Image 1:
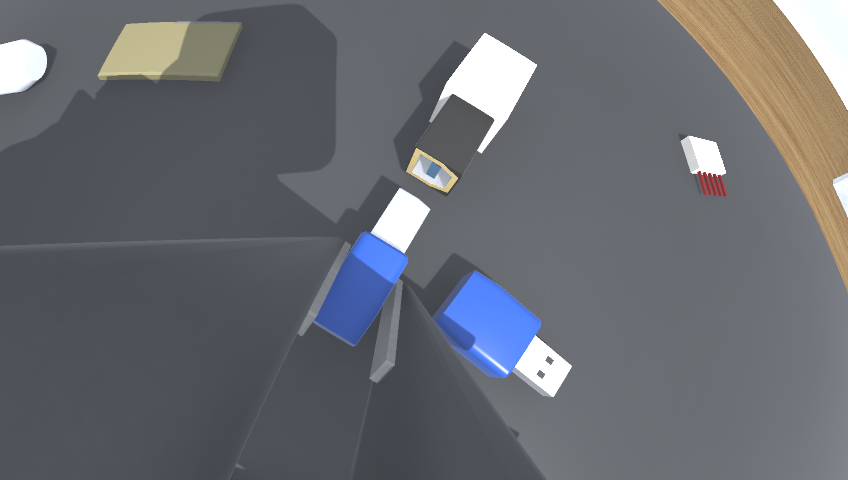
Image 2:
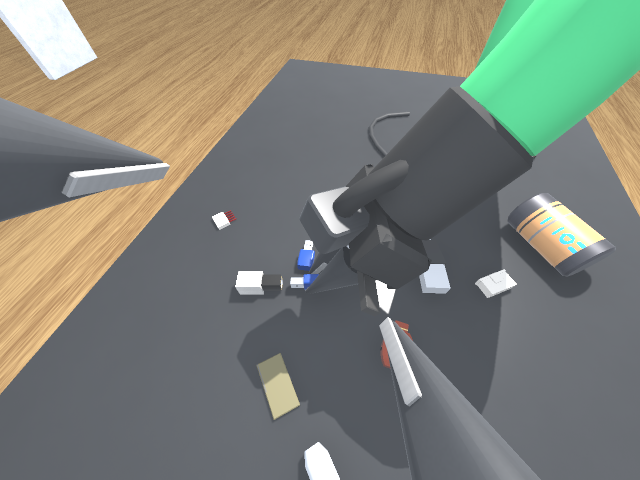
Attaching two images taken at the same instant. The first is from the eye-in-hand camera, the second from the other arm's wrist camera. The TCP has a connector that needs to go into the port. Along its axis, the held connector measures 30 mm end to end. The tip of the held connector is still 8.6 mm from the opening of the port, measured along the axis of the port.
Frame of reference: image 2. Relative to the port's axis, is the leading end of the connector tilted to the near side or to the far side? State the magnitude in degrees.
0 degrees

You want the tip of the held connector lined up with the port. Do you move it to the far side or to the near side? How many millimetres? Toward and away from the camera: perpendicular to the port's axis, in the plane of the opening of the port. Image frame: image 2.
0.1 mm to the far side

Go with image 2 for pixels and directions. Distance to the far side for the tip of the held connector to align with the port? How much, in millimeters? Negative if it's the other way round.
0.1
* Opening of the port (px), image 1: (431, 172)
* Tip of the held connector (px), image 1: (412, 204)
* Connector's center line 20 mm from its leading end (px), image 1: (361, 287)
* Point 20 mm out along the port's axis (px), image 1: (383, 250)
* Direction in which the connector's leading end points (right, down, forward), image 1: [0.47, -0.82, 0.33]
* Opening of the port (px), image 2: (281, 282)
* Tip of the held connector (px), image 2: (290, 282)
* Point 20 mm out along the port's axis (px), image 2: (303, 282)
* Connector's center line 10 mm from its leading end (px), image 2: (301, 282)
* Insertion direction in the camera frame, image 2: [-1.00, 0.02, 0.01]
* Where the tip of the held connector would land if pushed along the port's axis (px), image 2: (281, 282)
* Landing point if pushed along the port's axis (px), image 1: (431, 172)

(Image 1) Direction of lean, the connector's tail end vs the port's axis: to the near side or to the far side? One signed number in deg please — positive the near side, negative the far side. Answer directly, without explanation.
0
